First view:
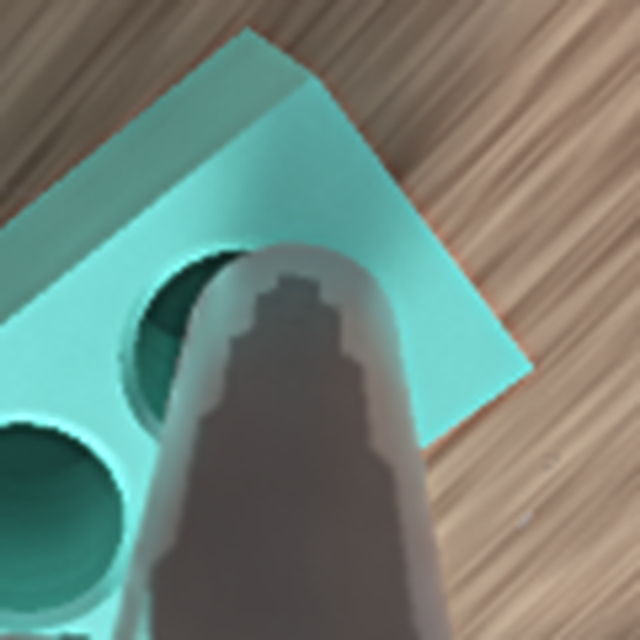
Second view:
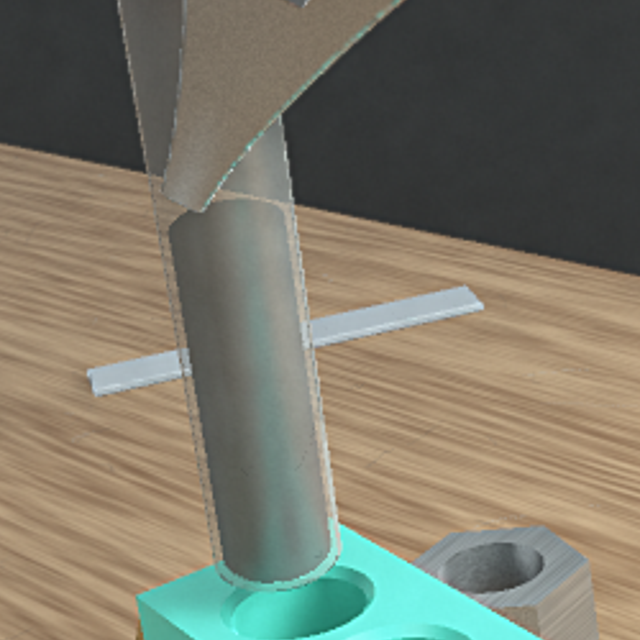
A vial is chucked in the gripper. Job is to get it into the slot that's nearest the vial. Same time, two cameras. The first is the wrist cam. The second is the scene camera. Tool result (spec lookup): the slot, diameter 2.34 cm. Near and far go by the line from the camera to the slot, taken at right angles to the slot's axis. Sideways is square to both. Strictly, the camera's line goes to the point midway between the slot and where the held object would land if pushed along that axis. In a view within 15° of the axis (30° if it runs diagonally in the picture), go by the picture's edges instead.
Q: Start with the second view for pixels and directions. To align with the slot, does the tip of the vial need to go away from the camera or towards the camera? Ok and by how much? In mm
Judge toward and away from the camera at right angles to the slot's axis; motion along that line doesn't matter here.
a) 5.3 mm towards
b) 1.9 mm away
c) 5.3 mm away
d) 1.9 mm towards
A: a
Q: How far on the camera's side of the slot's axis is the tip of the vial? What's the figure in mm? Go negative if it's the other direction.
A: -5.3
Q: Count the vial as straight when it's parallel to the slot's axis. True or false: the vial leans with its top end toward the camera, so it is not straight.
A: True
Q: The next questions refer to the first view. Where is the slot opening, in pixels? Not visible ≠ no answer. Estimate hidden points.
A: (240, 358)
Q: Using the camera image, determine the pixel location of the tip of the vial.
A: (292, 344)
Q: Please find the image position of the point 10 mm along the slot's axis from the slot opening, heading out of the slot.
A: (249, 383)
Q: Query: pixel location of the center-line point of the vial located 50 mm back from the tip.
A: (285, 535)
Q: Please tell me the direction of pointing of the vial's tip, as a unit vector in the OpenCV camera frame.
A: [0.15, -0.37, 0.92]
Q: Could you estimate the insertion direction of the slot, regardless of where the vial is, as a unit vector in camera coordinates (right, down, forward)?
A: [0.02, -0.33, 0.94]
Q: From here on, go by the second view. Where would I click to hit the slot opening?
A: (297, 601)
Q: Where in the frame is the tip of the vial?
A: (278, 558)
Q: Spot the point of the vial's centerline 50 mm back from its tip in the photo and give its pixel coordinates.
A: (238, 301)
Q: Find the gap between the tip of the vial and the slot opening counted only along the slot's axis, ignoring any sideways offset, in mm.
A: 6.0 mm
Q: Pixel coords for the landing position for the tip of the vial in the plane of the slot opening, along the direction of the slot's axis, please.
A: (284, 589)
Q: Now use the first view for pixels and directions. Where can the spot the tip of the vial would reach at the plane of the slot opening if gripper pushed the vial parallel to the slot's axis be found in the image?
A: (285, 330)
